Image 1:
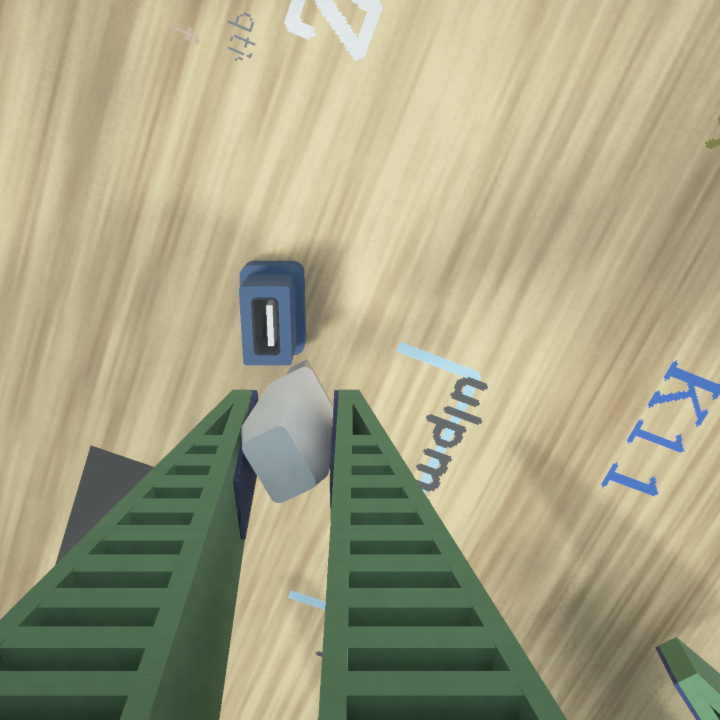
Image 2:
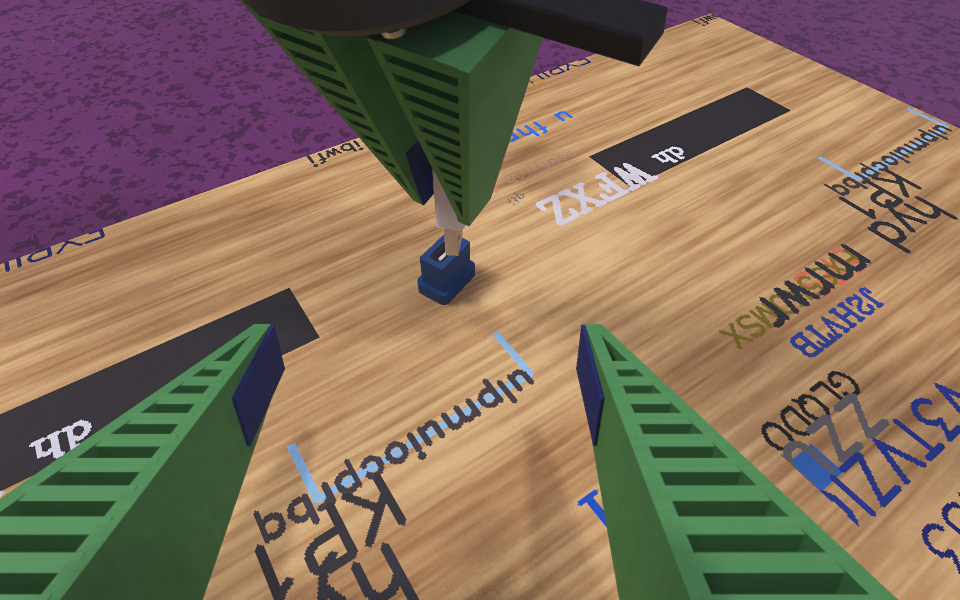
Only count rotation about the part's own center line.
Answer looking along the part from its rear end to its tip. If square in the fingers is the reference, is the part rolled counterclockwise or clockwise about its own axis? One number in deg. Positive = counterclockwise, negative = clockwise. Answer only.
28
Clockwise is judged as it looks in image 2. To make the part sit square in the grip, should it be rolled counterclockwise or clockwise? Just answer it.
clockwise
